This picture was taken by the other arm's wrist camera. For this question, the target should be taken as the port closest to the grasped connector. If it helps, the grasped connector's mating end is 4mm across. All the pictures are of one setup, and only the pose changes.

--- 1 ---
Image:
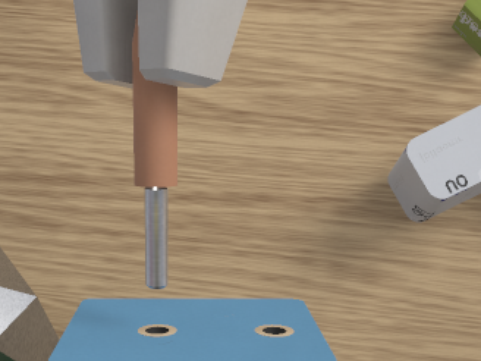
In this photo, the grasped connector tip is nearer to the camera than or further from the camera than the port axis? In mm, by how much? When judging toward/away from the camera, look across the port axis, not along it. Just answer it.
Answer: 0 mm

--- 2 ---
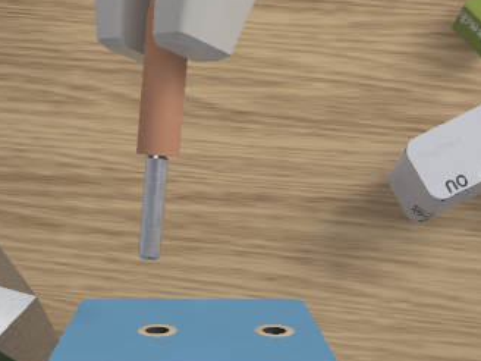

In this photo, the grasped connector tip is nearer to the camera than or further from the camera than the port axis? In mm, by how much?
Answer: further, 1 mm

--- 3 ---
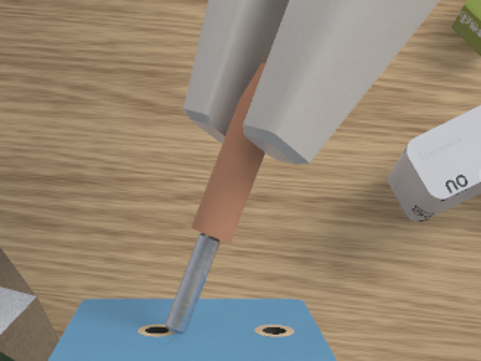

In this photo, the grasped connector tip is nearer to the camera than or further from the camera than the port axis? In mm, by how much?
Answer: nearer, 2 mm

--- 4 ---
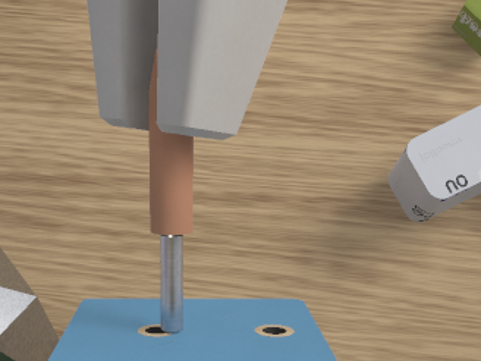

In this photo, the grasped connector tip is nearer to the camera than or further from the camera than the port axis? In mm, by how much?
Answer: nearer, 1 mm

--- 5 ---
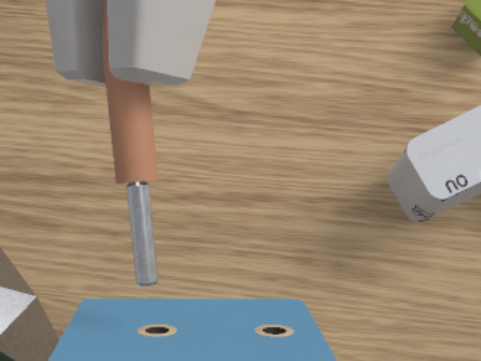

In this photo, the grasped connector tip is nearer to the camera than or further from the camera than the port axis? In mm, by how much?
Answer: nearer, 1 mm

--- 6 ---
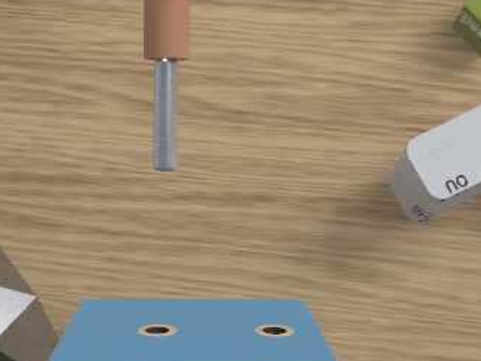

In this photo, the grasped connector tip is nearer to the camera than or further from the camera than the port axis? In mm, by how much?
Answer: nearer, 2 mm

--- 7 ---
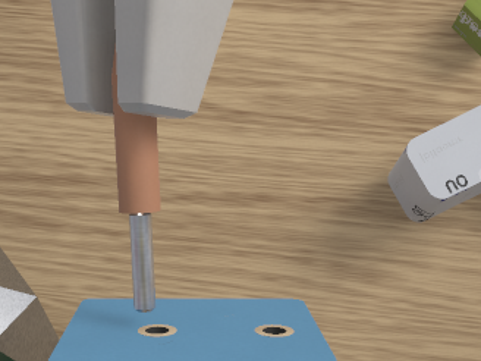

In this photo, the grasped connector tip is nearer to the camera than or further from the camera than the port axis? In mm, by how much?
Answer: further, 2 mm

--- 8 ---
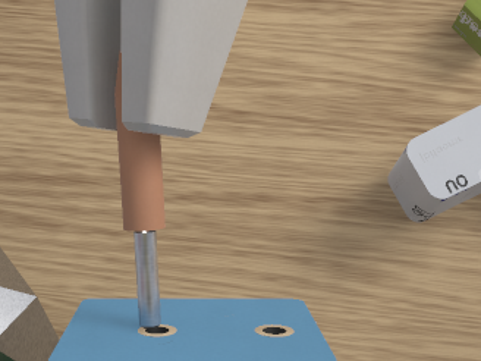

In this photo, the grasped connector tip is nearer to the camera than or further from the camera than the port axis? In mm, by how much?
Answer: further, 1 mm
